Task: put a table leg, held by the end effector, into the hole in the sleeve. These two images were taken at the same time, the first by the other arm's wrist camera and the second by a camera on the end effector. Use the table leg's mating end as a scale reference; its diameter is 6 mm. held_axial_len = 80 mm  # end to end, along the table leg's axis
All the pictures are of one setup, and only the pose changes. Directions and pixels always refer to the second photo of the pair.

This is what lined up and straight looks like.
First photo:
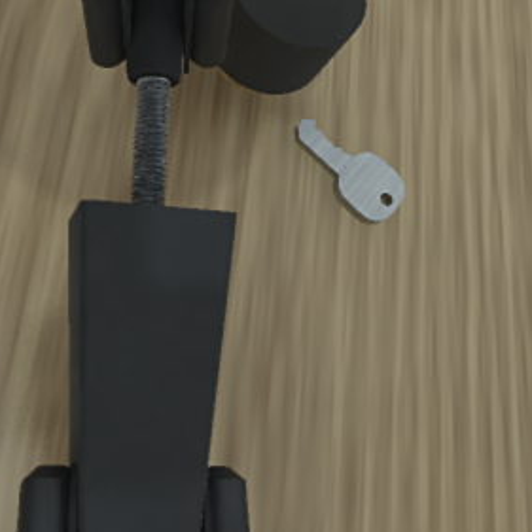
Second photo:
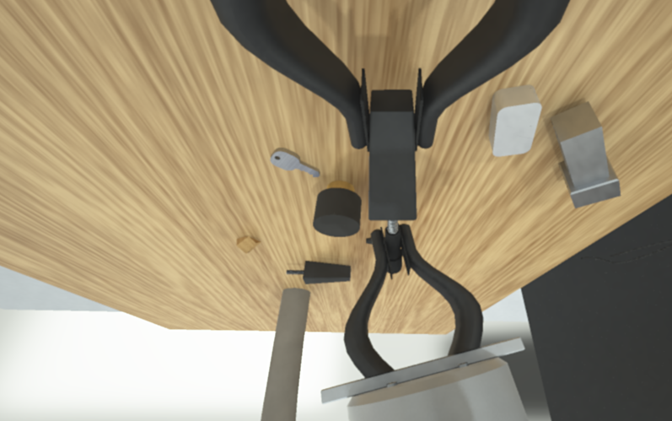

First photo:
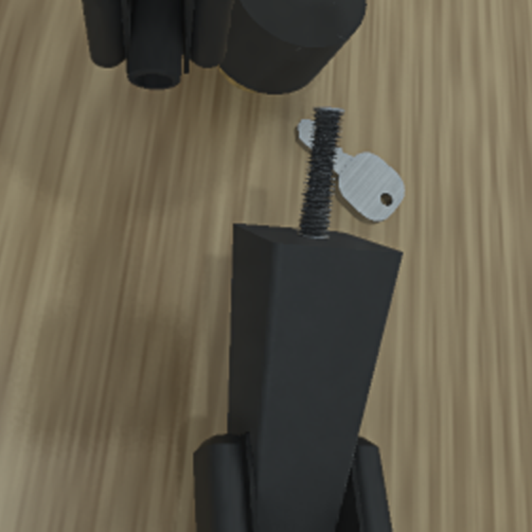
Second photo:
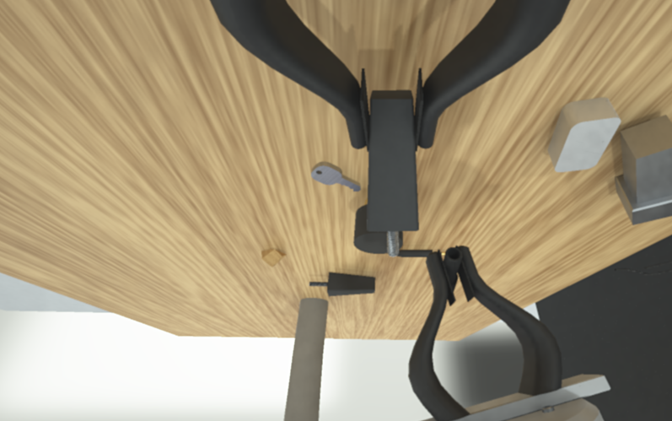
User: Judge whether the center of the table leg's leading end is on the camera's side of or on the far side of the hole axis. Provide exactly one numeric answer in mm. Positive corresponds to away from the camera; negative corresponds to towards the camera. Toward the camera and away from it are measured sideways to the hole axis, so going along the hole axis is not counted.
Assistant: -5.9
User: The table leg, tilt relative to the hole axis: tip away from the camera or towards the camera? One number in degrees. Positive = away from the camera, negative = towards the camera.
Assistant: -16
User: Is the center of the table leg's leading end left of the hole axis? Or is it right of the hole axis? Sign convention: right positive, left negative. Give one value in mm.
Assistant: -31.7
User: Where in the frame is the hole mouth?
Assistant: (453, 253)
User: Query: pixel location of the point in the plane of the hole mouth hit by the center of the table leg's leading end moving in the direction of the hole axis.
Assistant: (393, 254)
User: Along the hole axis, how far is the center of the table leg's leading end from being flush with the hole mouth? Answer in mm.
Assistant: 0.9 mm

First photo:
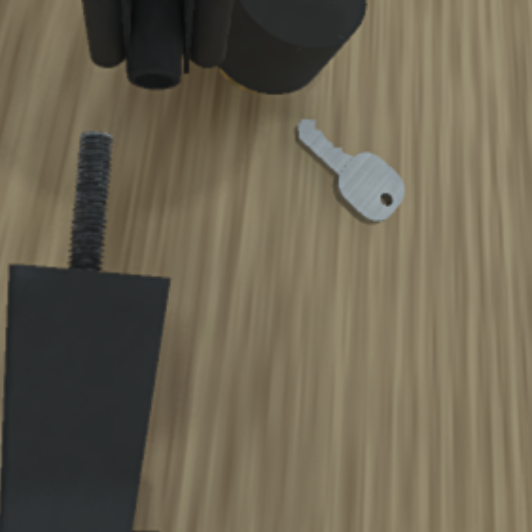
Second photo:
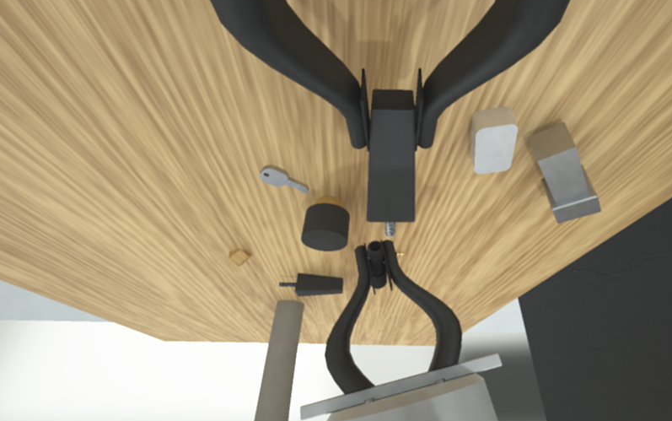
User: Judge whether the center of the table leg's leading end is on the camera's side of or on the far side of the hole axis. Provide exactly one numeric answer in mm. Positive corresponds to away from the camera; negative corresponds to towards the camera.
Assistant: 1.5
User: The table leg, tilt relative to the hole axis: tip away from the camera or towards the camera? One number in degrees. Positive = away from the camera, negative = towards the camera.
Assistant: 0
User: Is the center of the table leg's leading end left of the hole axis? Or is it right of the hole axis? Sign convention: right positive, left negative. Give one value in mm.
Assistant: 8.9
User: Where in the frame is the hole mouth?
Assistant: (375, 246)
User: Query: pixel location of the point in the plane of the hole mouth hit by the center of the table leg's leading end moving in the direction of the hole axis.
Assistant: (390, 243)
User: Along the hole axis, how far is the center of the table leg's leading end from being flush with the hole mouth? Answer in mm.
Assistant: 10.1 mm

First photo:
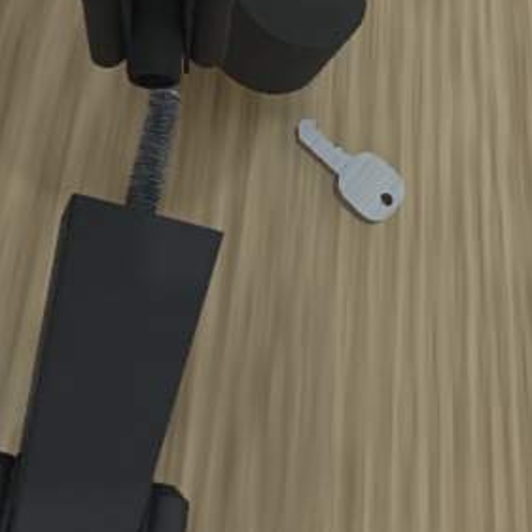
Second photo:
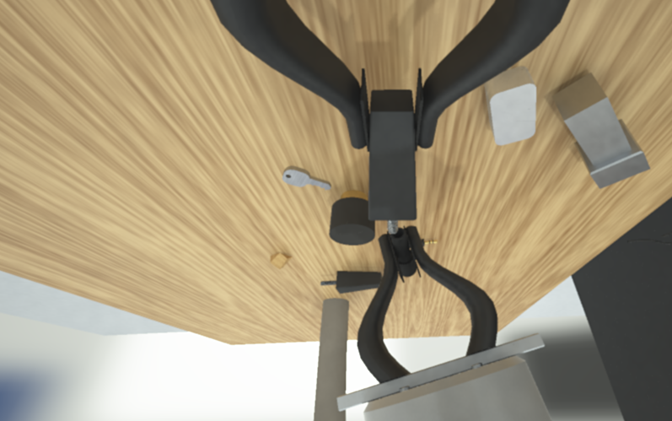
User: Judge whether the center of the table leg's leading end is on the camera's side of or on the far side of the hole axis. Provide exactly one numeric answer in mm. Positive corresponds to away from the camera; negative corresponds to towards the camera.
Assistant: 2.1
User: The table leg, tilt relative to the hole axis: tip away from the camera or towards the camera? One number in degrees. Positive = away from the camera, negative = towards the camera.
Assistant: 3
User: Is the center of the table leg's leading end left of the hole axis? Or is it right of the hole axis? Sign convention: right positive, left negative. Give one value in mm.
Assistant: -2.3
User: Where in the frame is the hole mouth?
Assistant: (397, 233)
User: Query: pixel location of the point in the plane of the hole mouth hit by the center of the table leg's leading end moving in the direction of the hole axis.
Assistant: (393, 231)
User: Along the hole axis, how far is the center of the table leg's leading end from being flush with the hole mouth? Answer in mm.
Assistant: 1.7 mm

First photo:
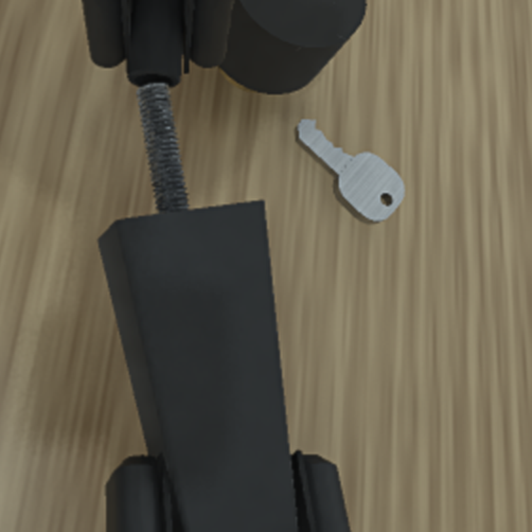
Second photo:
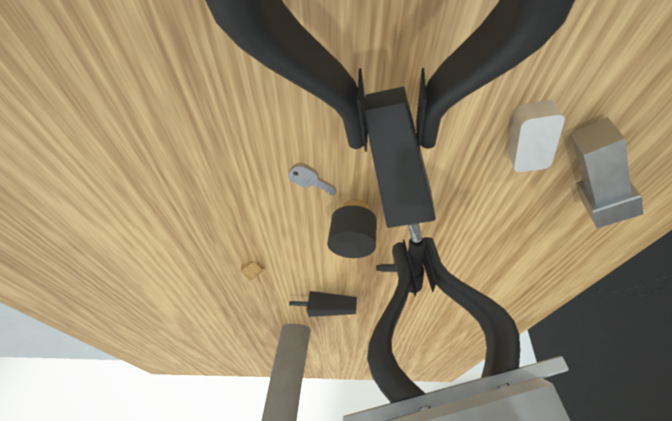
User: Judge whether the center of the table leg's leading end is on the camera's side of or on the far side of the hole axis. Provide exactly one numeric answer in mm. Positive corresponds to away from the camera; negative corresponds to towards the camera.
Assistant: 1.6
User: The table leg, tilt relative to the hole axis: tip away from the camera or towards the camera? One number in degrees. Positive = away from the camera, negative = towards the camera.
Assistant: 3
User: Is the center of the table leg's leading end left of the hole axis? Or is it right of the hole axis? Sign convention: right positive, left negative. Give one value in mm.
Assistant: -0.3
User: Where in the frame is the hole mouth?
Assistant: (417, 241)
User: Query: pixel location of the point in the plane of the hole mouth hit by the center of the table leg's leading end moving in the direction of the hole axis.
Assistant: (416, 239)
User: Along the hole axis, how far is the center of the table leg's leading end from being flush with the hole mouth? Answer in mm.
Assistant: 0.7 mm

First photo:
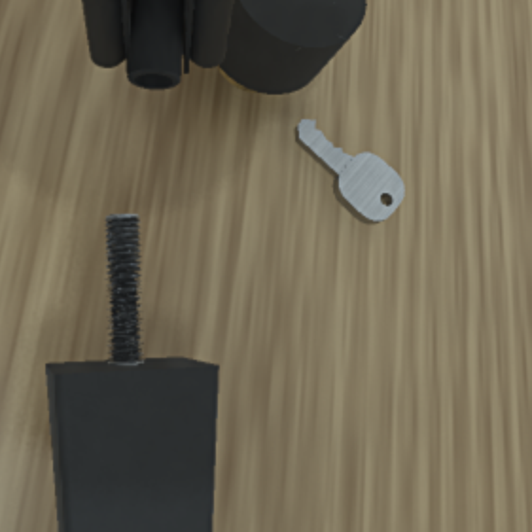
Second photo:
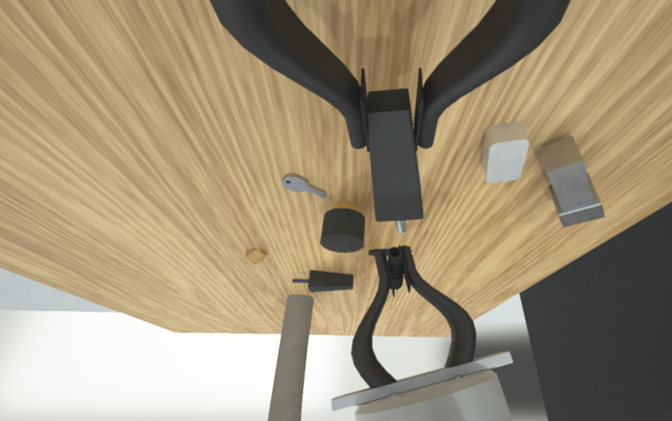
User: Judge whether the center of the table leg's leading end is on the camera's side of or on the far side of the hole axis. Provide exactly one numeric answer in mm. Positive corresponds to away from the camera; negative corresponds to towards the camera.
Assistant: -0.2
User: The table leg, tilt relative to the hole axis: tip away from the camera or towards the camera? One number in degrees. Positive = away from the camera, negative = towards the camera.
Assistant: 0
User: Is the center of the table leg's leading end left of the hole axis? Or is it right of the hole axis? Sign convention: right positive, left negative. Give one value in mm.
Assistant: 4.1
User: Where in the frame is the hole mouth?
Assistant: (394, 252)
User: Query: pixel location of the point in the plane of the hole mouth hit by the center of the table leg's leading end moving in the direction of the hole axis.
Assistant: (401, 252)
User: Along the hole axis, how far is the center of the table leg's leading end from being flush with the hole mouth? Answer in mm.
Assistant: 23.7 mm
